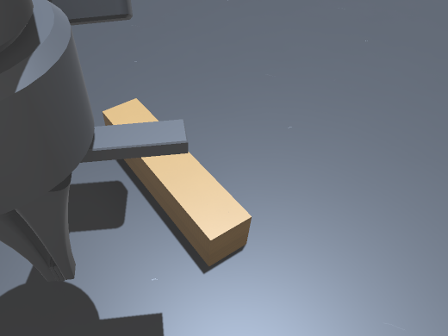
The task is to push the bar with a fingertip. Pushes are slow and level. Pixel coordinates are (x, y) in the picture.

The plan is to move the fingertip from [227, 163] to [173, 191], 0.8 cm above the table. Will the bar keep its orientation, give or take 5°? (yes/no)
no

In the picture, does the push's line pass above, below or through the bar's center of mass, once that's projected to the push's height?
Below it

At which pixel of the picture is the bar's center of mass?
[168, 172]
